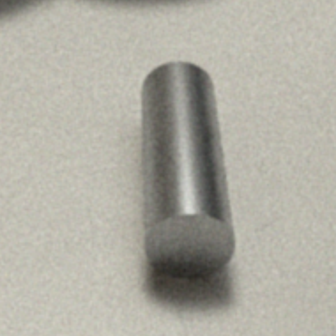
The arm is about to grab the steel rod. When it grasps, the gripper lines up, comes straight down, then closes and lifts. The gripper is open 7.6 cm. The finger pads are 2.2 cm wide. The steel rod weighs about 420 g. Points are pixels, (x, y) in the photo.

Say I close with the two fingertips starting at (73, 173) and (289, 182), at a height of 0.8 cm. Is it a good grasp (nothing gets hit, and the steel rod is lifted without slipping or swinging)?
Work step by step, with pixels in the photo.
Way in: clear.
The fingers overlap it by 2.0 cm from their tips.
Width at the pads: 2.8 cm
Once gripped, the pads press on it head-on.
Weight: about 420 g
Center of mass: (183, 161), 0.1 cm horizontally from the middle of where it's gripped
The pads can hold that.
Answer: Yes.
